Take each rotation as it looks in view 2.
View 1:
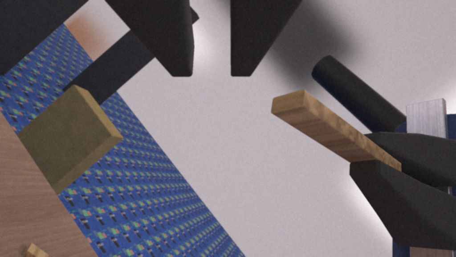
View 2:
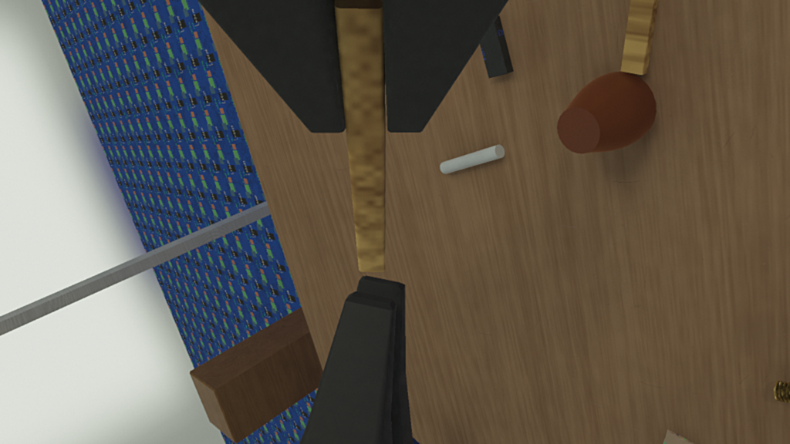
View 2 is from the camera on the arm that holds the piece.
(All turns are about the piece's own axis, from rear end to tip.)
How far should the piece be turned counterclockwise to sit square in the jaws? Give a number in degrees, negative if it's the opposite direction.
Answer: 0
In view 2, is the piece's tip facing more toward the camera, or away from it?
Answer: away
